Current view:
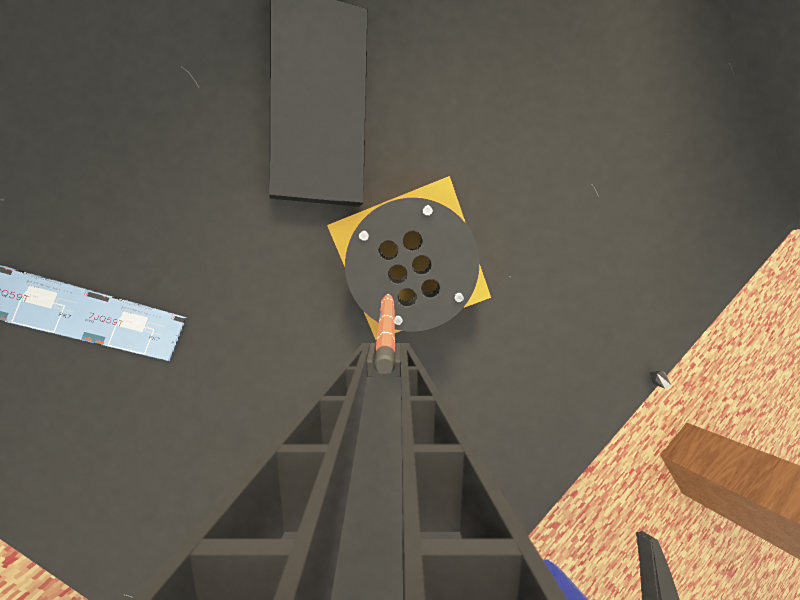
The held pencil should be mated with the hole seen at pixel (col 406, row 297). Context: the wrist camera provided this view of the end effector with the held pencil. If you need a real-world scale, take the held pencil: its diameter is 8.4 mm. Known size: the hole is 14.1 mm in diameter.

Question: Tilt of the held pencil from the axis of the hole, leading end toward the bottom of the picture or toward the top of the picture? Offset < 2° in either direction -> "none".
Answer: none

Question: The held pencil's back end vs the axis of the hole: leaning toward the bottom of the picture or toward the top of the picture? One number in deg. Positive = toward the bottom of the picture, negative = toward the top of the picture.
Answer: 1

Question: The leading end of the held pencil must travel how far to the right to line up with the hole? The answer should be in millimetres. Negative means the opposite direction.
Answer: 14

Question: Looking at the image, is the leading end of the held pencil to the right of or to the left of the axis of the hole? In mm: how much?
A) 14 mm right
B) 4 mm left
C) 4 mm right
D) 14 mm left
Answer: D

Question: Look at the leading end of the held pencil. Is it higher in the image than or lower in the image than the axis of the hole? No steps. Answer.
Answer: higher

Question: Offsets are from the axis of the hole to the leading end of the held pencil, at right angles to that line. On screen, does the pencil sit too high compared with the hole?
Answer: Yes

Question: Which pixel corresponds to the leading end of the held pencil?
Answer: (388, 294)

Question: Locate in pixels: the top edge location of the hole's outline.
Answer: (407, 288)

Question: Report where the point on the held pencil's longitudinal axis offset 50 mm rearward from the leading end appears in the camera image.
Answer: (387, 314)

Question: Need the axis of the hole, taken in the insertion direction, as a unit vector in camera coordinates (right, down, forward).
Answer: [0.00, -0.20, 0.98]

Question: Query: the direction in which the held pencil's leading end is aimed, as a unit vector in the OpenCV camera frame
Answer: [-0.02, -0.23, 0.97]

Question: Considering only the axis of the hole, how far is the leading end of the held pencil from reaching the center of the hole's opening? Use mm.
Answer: Unclear from nearly end-on: roughly 0 to 15 mm. A side view would settle it.

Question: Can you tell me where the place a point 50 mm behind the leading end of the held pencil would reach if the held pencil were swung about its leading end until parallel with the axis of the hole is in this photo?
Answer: (385, 312)

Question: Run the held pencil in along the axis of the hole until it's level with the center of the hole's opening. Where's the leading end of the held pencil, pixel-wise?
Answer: (388, 293)
